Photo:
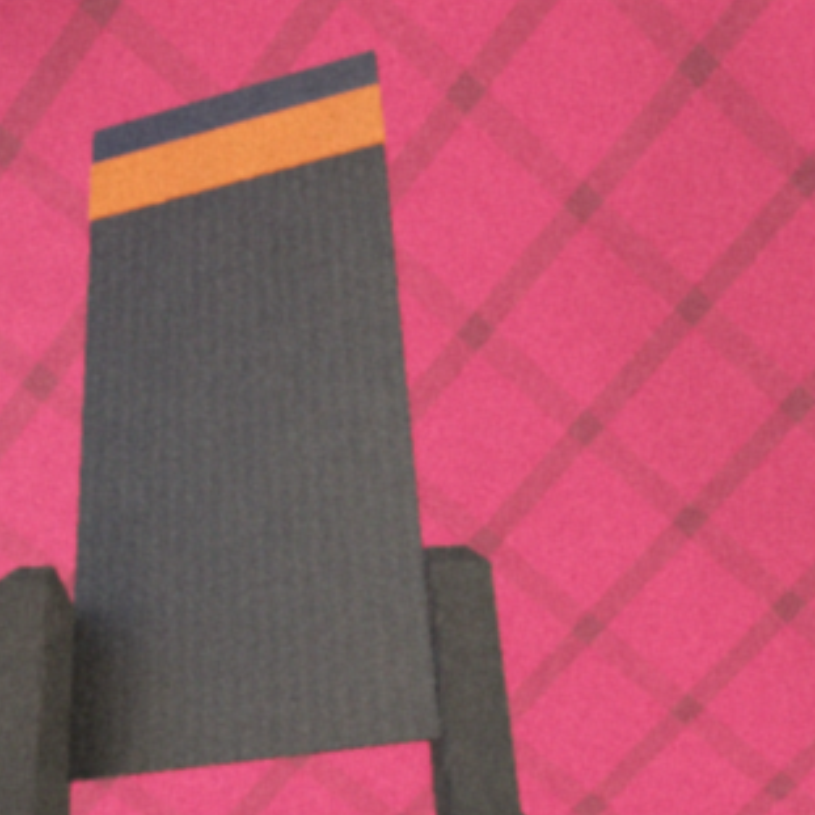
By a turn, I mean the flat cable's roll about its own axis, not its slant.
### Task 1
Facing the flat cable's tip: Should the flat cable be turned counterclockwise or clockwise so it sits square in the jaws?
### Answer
Counterclockwise
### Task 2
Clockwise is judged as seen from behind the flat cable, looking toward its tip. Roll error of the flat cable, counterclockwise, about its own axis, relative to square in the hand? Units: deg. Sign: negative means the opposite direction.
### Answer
14.2
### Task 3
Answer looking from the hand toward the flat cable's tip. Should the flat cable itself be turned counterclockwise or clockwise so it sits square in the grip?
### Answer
Clockwise
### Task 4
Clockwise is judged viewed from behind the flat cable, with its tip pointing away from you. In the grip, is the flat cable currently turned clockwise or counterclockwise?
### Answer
Counterclockwise
